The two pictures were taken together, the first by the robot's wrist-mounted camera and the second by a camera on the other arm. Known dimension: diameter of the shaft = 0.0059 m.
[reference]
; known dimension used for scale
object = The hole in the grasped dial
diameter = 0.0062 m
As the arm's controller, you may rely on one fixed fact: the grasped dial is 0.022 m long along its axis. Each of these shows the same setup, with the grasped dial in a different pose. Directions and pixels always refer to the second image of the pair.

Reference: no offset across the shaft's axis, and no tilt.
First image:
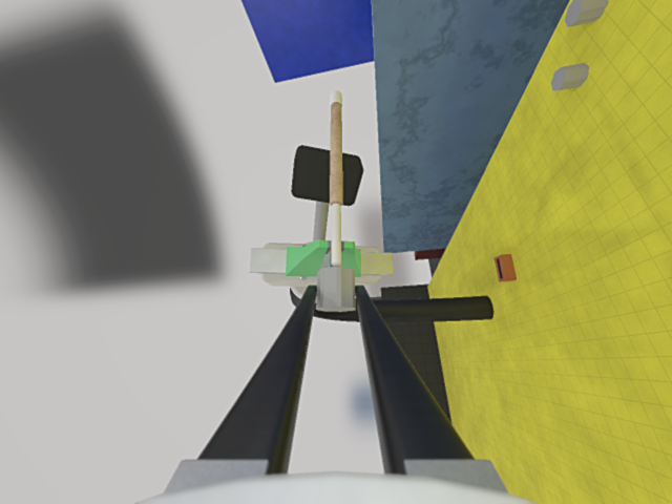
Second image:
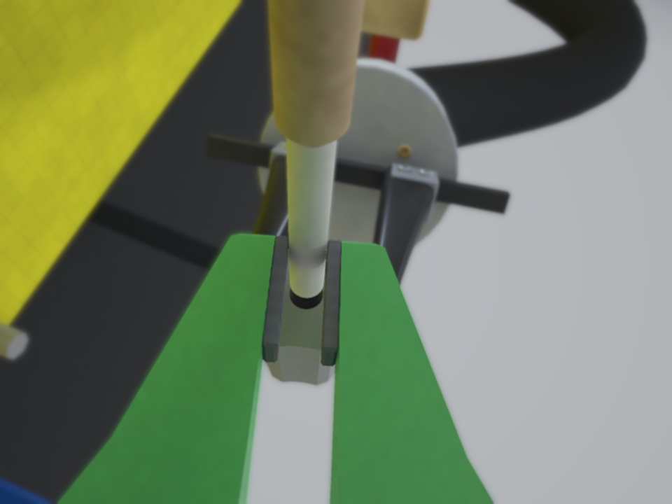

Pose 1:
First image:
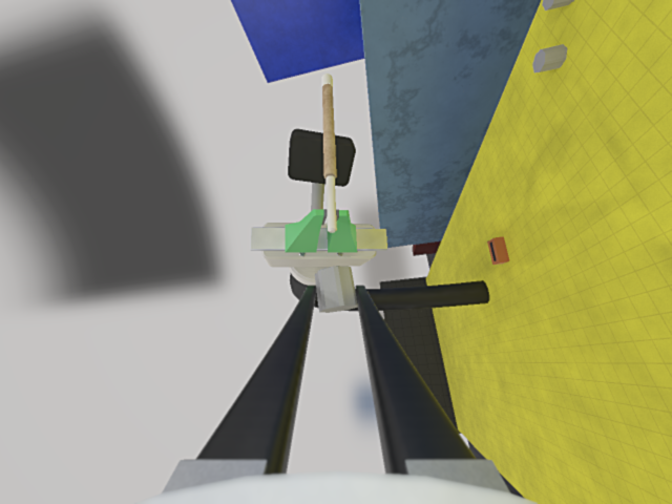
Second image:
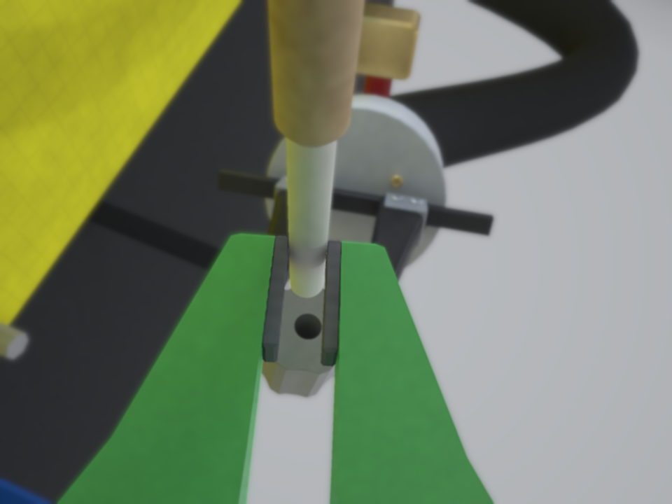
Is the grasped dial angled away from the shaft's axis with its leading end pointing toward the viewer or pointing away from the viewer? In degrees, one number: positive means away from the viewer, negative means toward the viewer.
-1
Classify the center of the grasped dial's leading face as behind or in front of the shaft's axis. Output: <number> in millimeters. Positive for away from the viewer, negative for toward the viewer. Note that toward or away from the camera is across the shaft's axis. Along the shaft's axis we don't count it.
3.4
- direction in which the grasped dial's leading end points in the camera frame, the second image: [0.17, -0.46, -0.87]
